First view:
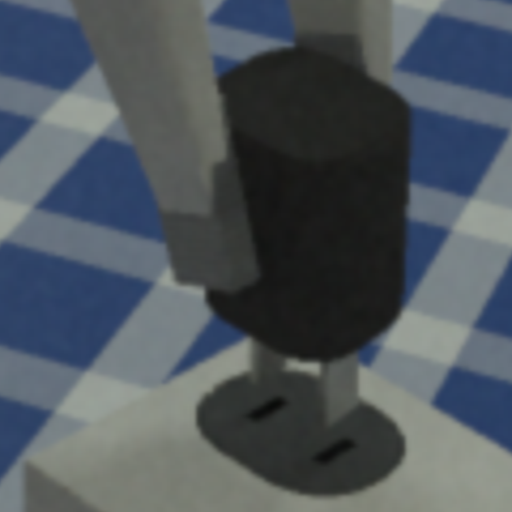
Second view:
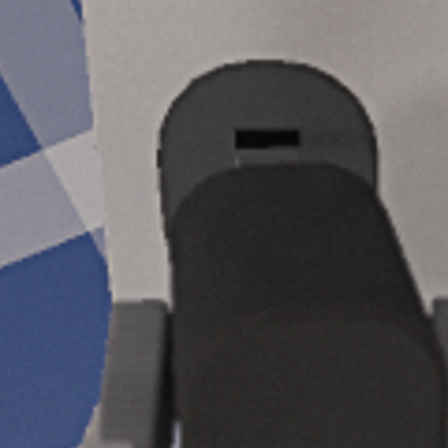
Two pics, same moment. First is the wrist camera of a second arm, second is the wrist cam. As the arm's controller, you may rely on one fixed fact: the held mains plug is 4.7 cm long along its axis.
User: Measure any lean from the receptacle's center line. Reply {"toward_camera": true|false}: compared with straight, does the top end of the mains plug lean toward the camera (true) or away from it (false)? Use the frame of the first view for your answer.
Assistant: {"toward_camera": true}
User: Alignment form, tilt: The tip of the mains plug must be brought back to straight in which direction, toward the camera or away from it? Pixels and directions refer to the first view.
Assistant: The tip must be brought back 6° toward the camera.
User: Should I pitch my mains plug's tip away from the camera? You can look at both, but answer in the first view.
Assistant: No.
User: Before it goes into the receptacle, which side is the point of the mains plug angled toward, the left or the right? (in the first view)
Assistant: It's angled toward the right.
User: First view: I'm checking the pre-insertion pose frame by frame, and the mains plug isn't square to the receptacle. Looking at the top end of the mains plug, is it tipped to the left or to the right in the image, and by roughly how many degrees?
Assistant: To the left, about 4°
